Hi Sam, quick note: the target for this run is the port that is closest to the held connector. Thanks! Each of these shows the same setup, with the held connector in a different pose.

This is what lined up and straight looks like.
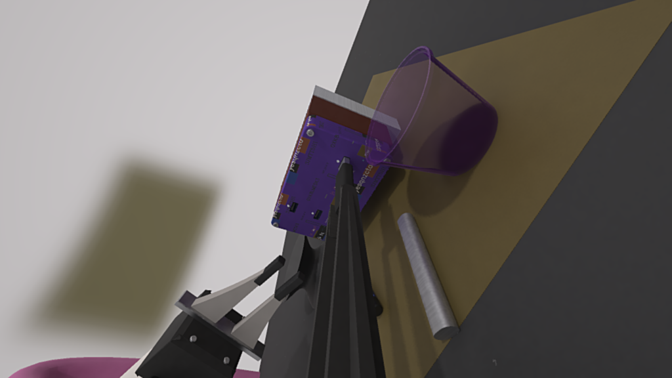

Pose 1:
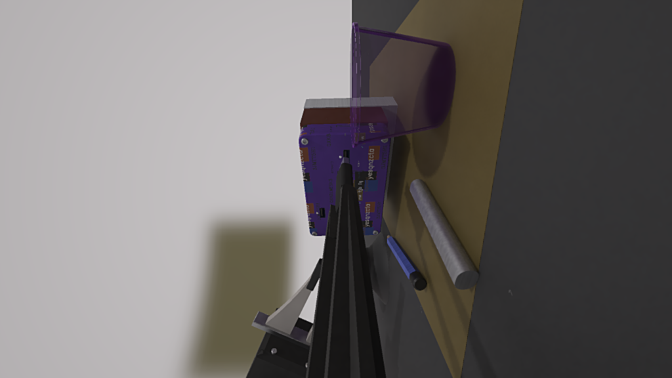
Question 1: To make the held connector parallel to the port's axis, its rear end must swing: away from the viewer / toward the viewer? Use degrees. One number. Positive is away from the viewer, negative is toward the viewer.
-2
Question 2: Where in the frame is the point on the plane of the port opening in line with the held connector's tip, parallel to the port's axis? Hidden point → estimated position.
(343, 156)
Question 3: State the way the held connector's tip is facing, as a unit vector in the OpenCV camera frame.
[0.02, -0.62, 0.78]
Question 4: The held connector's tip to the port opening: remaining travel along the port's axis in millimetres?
11.2 mm

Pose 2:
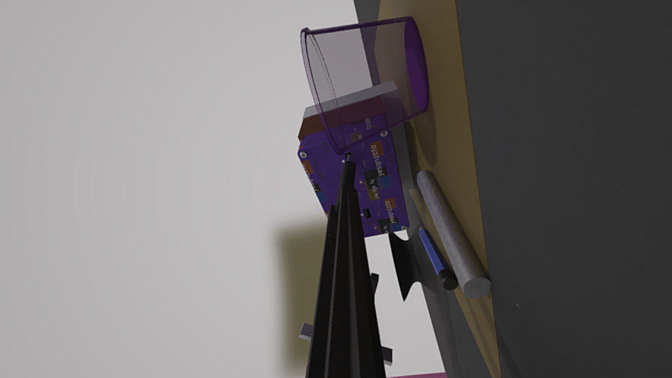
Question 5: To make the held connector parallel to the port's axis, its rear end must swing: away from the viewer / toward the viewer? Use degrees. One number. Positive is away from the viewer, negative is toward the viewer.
-3
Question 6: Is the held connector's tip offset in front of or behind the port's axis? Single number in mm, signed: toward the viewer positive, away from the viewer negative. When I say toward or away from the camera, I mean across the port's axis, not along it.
0.0
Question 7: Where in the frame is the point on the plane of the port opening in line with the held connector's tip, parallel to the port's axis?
(349, 159)
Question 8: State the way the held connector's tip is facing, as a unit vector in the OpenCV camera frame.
[0.12, -0.66, 0.74]
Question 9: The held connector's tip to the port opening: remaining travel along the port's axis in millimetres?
2.0 mm

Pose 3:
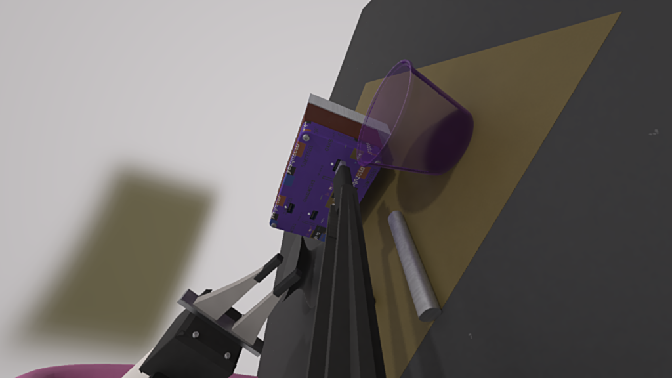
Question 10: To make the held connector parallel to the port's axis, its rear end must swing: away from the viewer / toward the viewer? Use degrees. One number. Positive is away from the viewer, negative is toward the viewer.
3
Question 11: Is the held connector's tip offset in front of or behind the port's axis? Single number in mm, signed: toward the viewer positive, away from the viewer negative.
5.9
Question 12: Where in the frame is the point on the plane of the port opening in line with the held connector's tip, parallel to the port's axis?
(340, 159)
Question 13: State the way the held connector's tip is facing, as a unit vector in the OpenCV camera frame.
[-0.05, -0.56, 0.83]
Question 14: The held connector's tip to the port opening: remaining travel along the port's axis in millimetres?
11.4 mm

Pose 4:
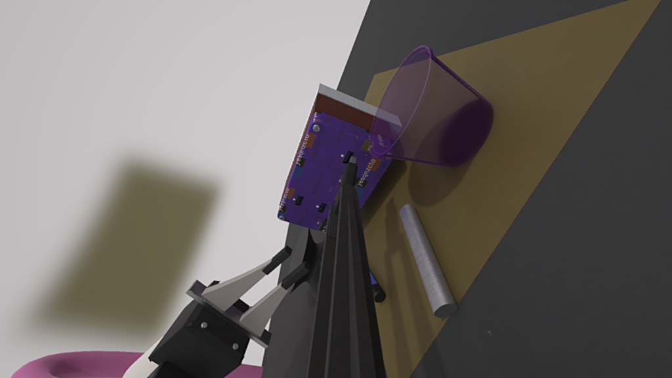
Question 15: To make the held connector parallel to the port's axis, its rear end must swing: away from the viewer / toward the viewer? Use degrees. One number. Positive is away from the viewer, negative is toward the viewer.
-1
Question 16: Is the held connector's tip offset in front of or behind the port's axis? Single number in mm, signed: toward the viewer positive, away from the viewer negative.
2.3
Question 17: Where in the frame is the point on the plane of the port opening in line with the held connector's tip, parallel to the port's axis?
(351, 155)
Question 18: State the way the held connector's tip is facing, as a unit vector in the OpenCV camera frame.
[0.16, -0.63, 0.76]
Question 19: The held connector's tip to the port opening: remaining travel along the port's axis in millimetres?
12.0 mm

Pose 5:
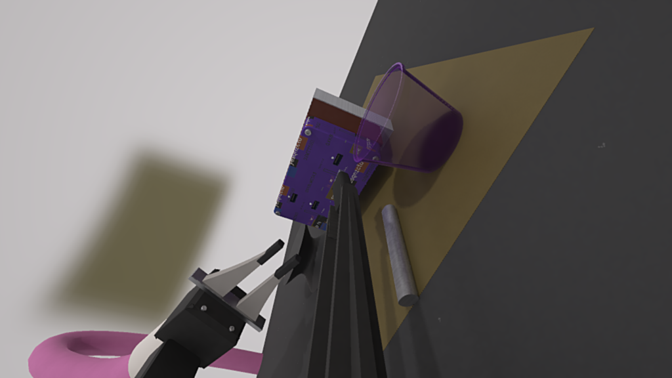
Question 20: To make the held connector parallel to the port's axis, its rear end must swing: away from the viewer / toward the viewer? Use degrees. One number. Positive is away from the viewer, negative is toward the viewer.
16
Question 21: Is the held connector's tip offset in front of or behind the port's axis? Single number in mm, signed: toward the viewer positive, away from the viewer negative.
0.7
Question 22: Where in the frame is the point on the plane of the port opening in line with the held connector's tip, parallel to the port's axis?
(340, 159)
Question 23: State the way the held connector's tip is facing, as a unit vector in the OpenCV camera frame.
[-0.07, -0.40, 0.92]
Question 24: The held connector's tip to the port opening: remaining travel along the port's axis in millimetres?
26.1 mm

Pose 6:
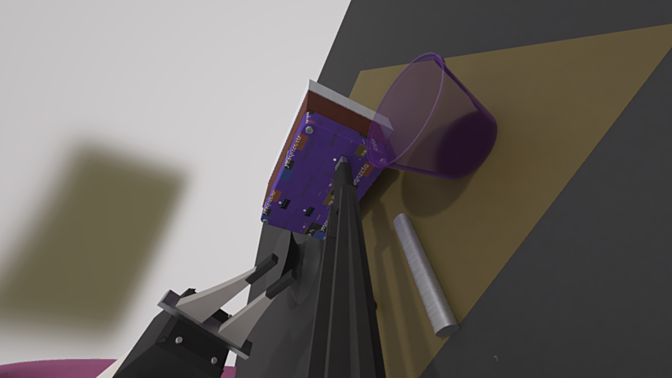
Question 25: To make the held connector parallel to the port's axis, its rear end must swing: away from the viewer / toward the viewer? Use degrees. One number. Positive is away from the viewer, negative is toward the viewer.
0
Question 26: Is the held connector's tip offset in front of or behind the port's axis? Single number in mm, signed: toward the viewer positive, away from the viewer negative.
0.0
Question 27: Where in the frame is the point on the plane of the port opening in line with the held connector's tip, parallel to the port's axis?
(340, 161)
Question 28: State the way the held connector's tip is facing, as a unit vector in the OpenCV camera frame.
[-0.04, -0.64, 0.76]
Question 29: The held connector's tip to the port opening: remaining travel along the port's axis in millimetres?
0.2 mm

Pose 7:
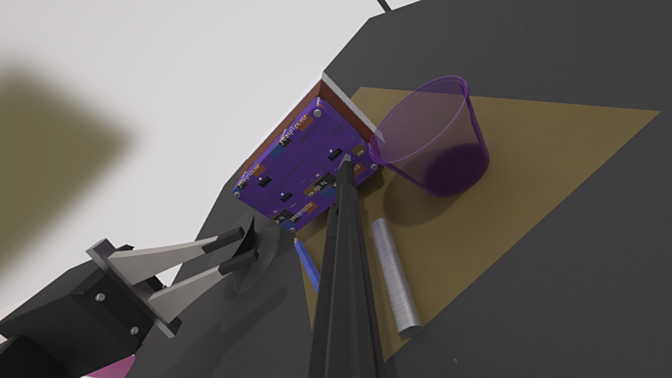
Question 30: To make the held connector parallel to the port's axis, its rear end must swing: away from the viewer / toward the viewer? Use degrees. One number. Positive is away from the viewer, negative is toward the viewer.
-6
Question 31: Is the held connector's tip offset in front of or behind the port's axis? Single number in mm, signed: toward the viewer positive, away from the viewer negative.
-2.4
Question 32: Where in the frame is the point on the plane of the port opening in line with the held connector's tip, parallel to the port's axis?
(345, 157)
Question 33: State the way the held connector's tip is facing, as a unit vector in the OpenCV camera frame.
[0.04, -0.68, 0.73]
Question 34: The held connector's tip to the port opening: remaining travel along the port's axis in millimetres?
4.4 mm
